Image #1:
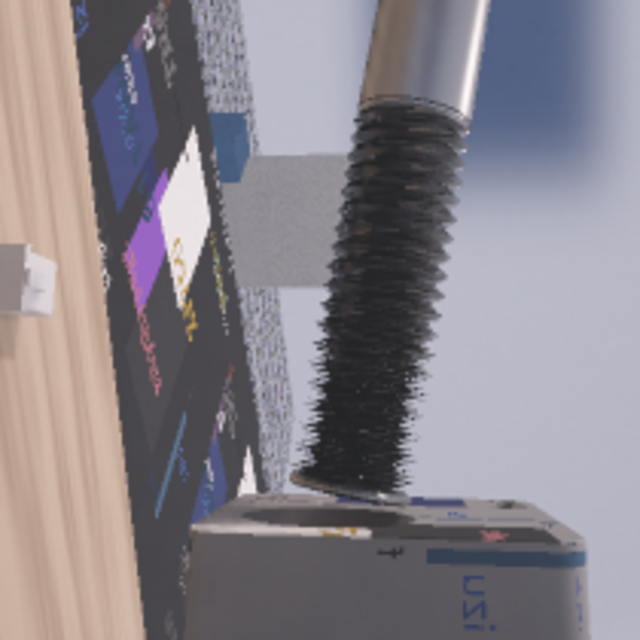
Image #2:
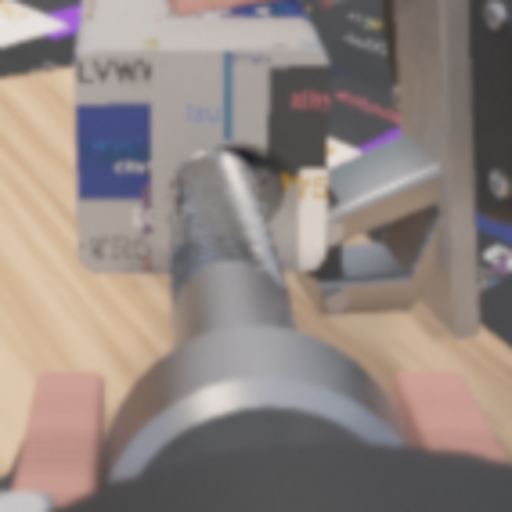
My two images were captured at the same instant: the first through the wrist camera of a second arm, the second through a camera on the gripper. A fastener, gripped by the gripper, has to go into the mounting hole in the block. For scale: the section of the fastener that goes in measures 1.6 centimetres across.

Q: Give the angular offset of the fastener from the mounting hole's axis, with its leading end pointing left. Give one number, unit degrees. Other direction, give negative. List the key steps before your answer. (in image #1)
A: Leading end at (348, 493)
50 mm back along its center line: (413, 116)
If it were straight, that would be at (351, 109)
The difference has a component of 62.3 px right
At about 7.35 px/mm, that's 62.3 / 7.35 = 8.5 mm
Its back end leans asin(8.5 / 50) = 10° that way, so its leading end points left
Answer: 10
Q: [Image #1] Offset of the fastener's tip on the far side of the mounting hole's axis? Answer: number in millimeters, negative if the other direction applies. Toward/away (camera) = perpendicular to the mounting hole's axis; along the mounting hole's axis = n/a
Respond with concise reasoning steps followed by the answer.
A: Image #1: leading end at (348, 493), mounting hole at (328, 516)
Image #2: leading end at (213, 193), mounting hole at (238, 198)
Let g be the gap along the axis, d the offset away from image #1's camera, and s the offset to the right in image #1
s ≈ 2.4 mm
In image #1 it looks 2.7 mm out along the axis: 0.99 g + 0.11 d = 2.7
In image #2 it looks -4.0 mm across the axis (right is positive): -0.99 d + 0.13 s = -4.0
Solving: g = 2.2 mm, d = 4.4 mm
Answer: 4.4
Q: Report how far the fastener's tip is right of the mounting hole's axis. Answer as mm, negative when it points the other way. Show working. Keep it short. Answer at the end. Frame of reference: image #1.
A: Leading end at (348, 493), mounting hole at (328, 516)
Gap along the axis ≈ 2.3 mm
Pushed straight in, it lands at (348, 513)
Its miss has a component of 19.9 px right
Scale that way ≈ 8.25 px/mm
Offset = 19.9 / 8.25 = 2.4 mm
Answer: 2.4
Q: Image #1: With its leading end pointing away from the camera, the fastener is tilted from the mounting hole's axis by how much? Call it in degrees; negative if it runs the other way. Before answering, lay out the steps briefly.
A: If it were straight, the fastener would be seen about 85° from end-on
It's seen about 86° from end-on
Its back end leans 86 - 85 = 1° farther from the camera, so its leading end points closer to the camera
Answer: -1
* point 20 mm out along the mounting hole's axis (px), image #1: (330, 346)
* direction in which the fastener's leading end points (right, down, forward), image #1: [-0.19, 0.95, -0.23]
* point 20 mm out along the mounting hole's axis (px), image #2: (249, 262)
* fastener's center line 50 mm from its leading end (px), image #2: (233, 324)
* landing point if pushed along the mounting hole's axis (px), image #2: (212, 186)
